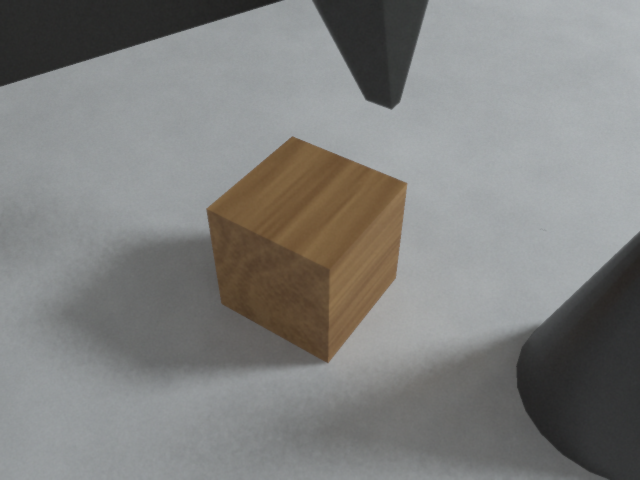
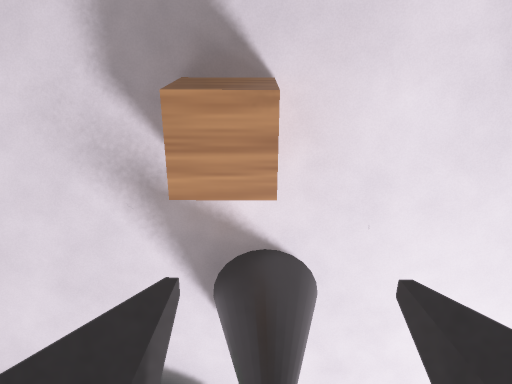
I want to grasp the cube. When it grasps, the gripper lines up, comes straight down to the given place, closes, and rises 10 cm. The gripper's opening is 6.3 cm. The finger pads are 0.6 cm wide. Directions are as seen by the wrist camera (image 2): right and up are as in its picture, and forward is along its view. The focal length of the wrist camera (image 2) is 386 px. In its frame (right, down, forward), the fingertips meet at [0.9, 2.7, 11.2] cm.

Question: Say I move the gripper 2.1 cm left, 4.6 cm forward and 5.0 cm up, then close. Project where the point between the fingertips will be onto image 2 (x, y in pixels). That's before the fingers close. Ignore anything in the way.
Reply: [226, 135]

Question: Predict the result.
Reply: It's held firmly, and lifts cleanly.
